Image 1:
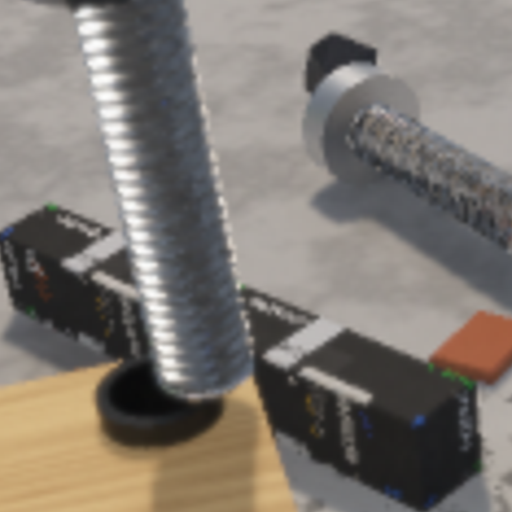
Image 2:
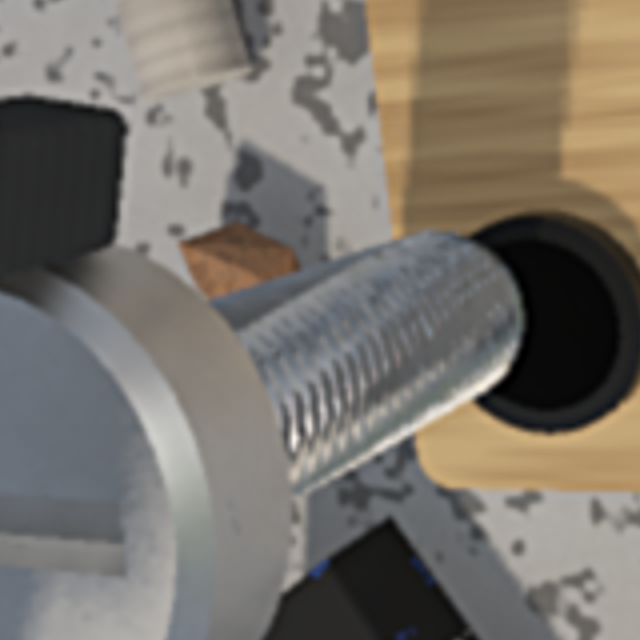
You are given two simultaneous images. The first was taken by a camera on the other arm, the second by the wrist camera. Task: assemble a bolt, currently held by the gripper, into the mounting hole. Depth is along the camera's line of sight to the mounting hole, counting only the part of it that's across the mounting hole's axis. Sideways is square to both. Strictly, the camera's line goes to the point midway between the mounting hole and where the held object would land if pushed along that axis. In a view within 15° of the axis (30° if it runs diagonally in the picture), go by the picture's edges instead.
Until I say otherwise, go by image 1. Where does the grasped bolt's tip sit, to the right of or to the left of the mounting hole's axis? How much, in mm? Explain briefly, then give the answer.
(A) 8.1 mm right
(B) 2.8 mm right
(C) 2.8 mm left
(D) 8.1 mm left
Tip at [206, 372], mounting hole at [157, 387]
Gap along the axis ≈ 2.0 mm
Pushed straight in, it lands at [208, 382]
Its miss has a component of 51.0 px right
Scale that way ≈ 6.31 px/mm
Offset = 51.0 / 6.31 = 8.1 mm
Final answer: A
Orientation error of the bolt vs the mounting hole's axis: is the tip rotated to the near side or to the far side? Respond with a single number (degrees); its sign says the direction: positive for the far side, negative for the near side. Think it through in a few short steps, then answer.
If it were straight, the bolt would be seen about 56° from end-on
It's seen about 55° from end-on
Its rear end leans 56 - 55 = 1° to the near side, so its tip points to the far side
Final answer: 1
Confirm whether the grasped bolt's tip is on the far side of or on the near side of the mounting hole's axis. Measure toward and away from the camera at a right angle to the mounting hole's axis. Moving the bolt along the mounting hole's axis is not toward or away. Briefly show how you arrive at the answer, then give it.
Image 1: tip at [206, 372], mounting hole at [157, 387]
Image 2: tip at [446, 311], mounting hole at [535, 324]
Let g be the gap along the axis, d the offset away from image 1's camera, and s the offset to the right in image 1
s ≈ 8.1 mm
In image 1 it looks 0.8 mm out along the axis: 0.83 g + 0.56 d - 0.01 s = 0.8
In image 2 it looks -4.9 mm across the axis (down is positive): 0.89 d - 0.45 s = -4.9
Solving: g = 2.0 mm, d = -1.4 mm
Final answer: near side
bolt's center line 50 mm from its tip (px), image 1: [146, 88]
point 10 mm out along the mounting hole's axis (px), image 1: [146, 335]
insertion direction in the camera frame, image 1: [0.17, 0.83, 0.53]
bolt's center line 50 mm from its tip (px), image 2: [213, 415]
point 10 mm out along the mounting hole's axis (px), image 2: [500, 343]
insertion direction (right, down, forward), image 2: [0.51, 0.04, 0.86]
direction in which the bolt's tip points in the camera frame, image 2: [0.48, 0.05, 0.87]
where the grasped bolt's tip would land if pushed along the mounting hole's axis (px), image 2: [454, 308]
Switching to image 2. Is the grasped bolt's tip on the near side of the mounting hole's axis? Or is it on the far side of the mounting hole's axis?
far side
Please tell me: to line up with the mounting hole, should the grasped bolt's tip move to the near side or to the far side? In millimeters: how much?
near side, 6.7 mm
